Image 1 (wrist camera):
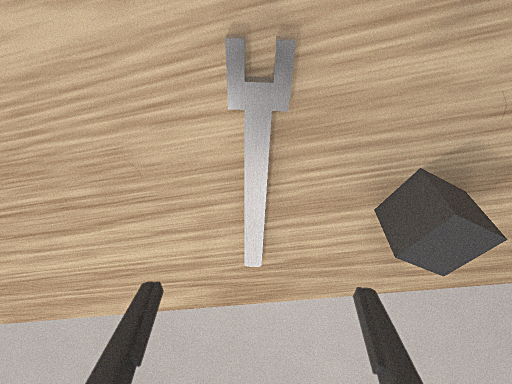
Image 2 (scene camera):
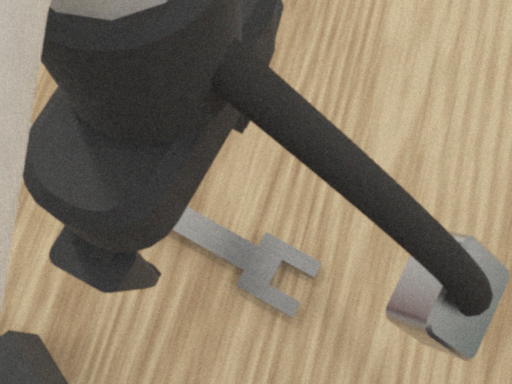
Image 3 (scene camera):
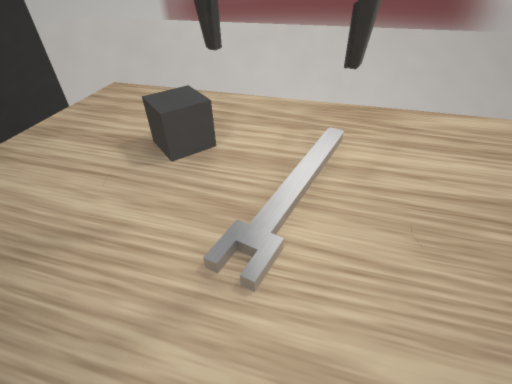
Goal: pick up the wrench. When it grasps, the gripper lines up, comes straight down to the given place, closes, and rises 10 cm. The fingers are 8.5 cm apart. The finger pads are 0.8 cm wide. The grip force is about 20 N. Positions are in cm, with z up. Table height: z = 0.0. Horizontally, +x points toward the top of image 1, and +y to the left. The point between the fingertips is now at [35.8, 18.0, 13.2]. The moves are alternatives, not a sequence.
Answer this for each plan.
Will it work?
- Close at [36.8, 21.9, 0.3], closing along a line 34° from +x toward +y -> No.
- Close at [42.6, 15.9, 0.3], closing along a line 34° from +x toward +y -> No.
